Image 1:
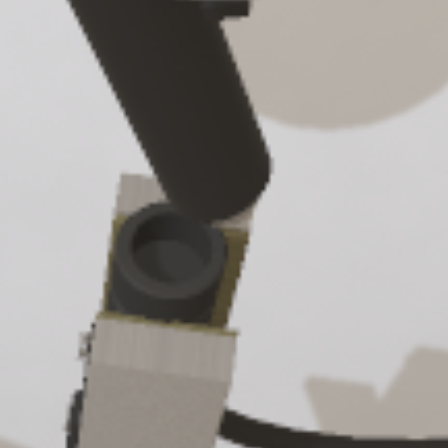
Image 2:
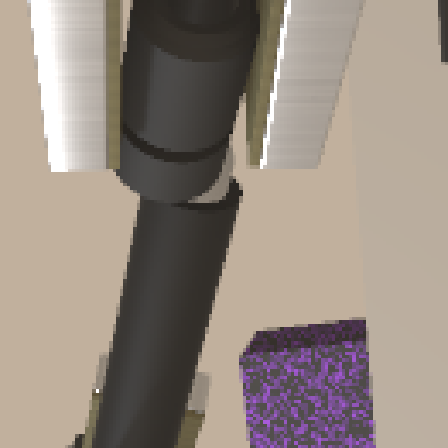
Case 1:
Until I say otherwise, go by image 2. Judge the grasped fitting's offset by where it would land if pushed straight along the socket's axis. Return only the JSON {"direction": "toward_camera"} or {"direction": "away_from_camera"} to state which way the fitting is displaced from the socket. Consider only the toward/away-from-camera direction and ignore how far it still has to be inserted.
{"direction": "away_from_camera"}

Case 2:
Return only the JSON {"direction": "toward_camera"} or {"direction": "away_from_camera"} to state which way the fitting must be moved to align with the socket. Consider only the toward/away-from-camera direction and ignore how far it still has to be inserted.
{"direction": "toward_camera"}

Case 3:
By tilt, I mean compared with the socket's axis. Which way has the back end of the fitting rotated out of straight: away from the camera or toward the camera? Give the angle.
Toward the camera, 21.2°

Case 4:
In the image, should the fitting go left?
Yes

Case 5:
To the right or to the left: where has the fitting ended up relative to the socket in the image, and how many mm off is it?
To the right, 4.1 mm
